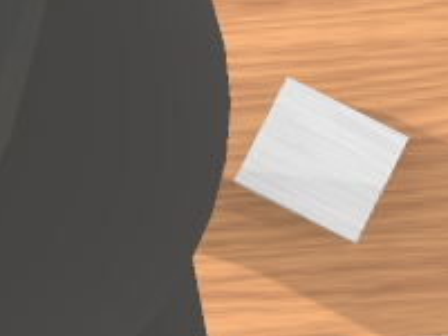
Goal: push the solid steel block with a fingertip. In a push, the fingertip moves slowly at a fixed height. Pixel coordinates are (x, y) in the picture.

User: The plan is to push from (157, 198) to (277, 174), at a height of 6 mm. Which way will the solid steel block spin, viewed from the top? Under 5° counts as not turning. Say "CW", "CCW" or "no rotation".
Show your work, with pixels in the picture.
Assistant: In the picture, it goes mostly right.
The center of mass is at (322, 163).
The push's line passes through the center of mass.
Pushing right, through the center of mass, slides it with almost no turn.
Answer: no rotation
